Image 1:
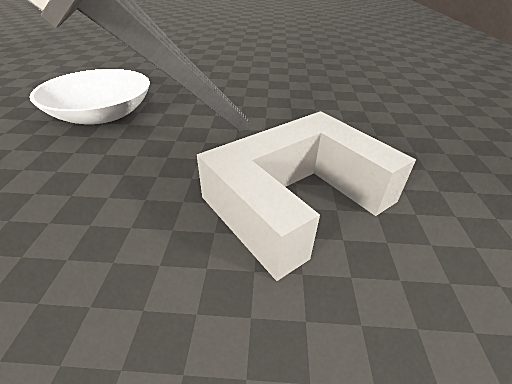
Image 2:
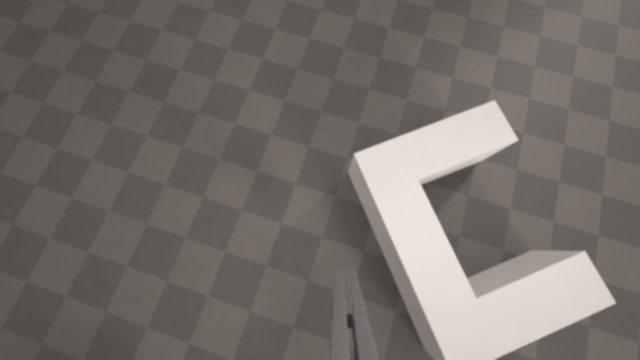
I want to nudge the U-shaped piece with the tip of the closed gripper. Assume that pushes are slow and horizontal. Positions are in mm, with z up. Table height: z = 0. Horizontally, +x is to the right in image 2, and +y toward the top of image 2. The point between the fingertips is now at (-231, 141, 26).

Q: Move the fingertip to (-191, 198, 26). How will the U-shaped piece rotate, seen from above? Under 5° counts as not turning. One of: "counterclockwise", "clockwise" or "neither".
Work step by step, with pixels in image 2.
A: The push goes from (344, 276) to (422, 157).
In image 2, it goes mostly up.
The center of mass is at (446, 231). Projected to the push's height, it's at (455, 230).
The push's line passes left of the center of mass.
Pushing up, left of the center of mass, turns it clockwise.
Answer: clockwise

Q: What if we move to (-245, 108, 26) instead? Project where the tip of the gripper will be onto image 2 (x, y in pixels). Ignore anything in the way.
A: (311, 358)

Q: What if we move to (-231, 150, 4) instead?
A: (340, 254)

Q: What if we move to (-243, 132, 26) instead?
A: (317, 298)
